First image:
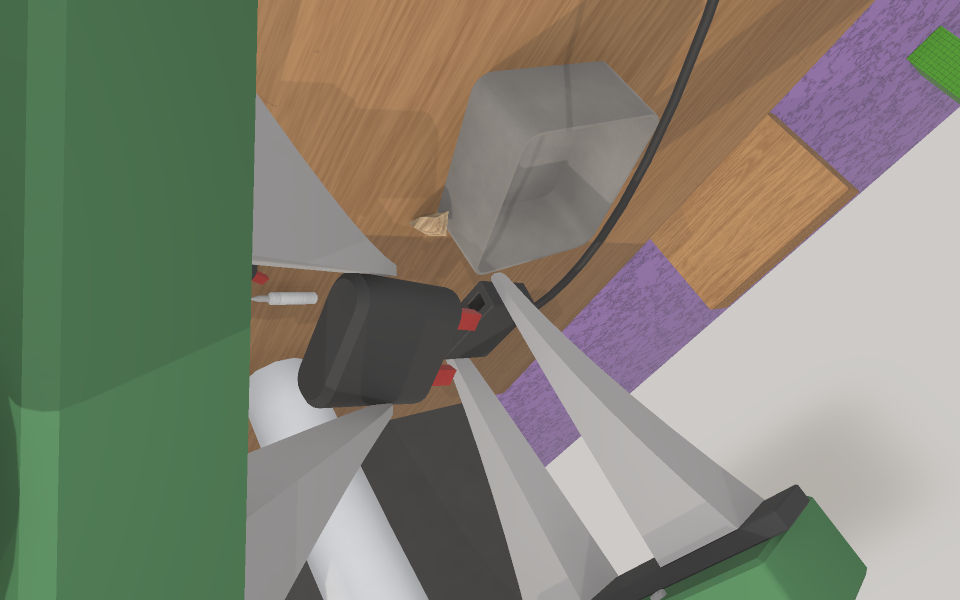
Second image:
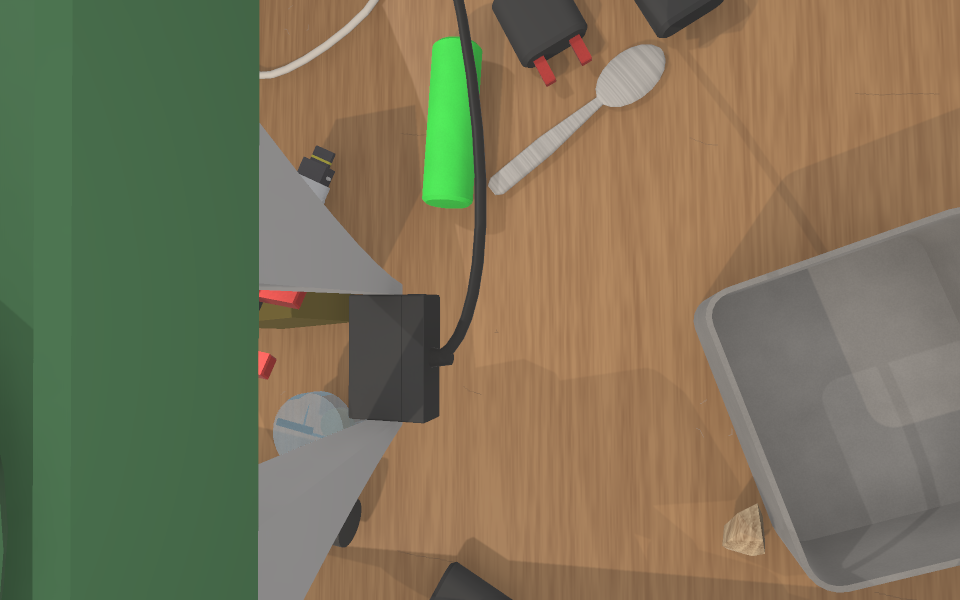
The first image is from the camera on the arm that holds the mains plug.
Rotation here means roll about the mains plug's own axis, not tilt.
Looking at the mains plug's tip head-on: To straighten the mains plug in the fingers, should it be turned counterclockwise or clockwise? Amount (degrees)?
25 deg clockwise
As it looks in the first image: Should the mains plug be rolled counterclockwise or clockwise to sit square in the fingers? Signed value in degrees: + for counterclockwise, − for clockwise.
25
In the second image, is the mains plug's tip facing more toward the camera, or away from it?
toward
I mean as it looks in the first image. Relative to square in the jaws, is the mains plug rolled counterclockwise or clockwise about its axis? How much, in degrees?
25 deg clockwise
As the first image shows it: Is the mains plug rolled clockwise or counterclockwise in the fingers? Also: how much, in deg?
25 deg clockwise
